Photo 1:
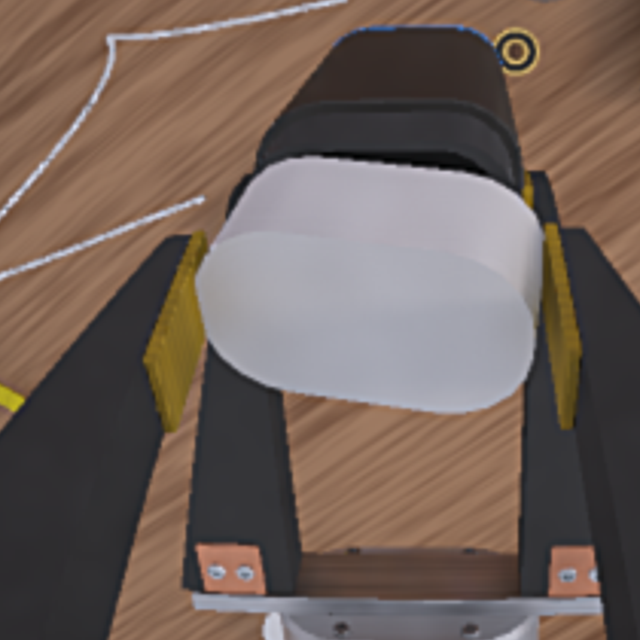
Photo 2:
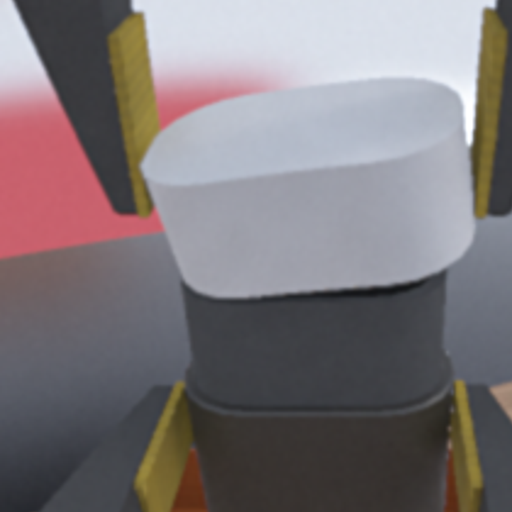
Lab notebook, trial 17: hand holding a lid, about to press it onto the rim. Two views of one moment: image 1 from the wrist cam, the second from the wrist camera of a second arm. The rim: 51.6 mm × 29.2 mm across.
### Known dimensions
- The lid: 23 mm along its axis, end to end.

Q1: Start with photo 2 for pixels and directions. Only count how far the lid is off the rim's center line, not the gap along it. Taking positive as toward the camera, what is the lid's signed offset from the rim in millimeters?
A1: +2.6 mm
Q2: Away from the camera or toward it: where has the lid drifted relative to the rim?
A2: Toward it
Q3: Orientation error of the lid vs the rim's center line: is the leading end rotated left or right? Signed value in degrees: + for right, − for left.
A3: 9.1
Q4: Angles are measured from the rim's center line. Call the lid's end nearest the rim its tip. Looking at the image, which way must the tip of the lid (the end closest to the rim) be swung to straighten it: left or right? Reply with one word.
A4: left
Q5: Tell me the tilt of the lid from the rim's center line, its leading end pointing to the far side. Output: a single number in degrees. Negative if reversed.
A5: 11.7
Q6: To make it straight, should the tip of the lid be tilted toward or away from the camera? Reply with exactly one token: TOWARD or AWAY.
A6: TOWARD
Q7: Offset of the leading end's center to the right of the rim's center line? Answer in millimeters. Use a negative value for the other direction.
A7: 2.3
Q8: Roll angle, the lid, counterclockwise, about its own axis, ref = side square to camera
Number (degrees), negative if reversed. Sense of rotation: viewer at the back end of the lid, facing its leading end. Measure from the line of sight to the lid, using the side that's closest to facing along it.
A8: -13.5
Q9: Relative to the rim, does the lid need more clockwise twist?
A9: No.
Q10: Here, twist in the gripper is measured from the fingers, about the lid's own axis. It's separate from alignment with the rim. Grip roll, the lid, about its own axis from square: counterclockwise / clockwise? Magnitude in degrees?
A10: clockwise, 3.0°
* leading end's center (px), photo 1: [389, 244]
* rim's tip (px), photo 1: [378, 217]
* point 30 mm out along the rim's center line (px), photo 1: [362, 283]
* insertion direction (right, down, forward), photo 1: [-0.01, -0.44, 0.90]
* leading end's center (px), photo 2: [324, 235]
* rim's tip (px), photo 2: [313, 267]
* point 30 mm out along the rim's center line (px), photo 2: [307, 116]
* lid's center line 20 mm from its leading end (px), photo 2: [302, 141]
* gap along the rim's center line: 7.7 mm
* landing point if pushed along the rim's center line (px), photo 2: [325, 273]
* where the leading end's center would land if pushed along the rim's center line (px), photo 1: [392, 229]
